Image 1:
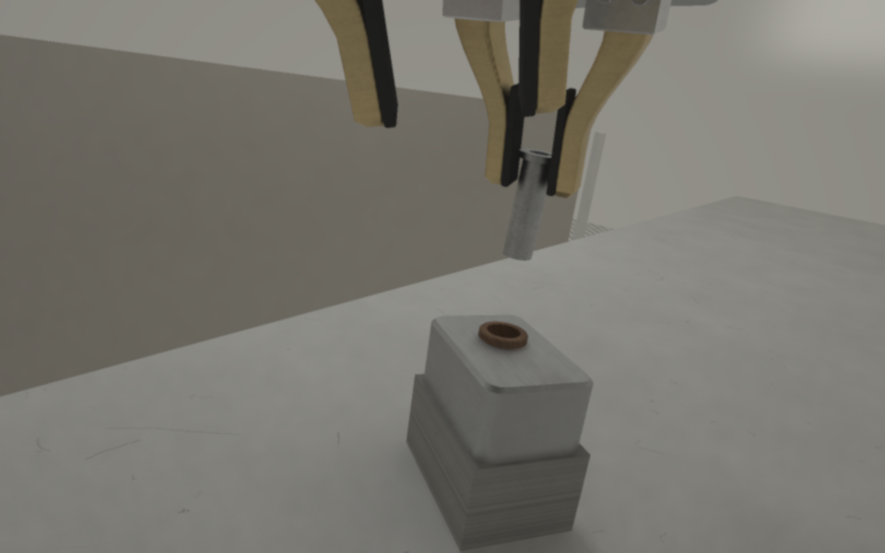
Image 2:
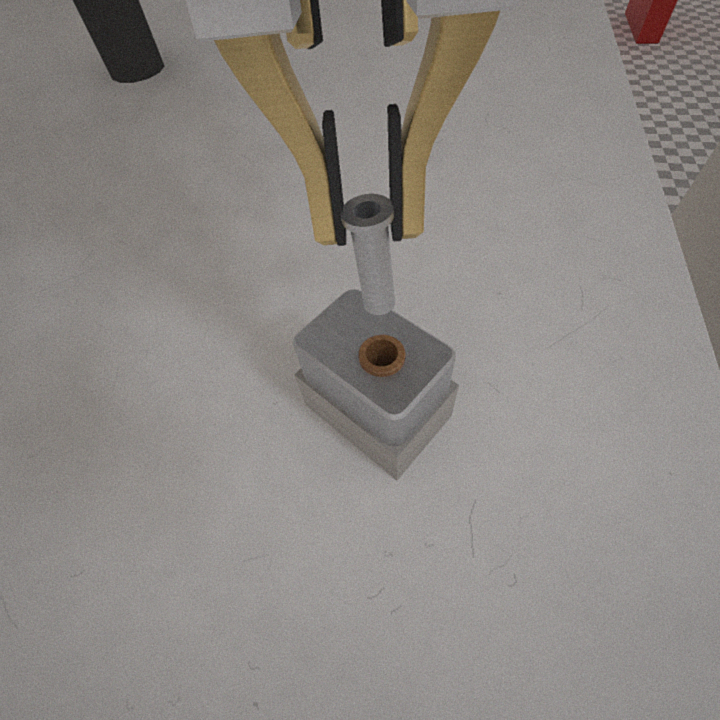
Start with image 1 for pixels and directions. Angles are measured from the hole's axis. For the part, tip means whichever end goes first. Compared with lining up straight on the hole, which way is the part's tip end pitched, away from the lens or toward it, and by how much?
Away from the lens, 3.3°
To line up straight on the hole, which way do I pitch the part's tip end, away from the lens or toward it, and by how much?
Toward the lens, 3.3°
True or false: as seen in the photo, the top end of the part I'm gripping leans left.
False
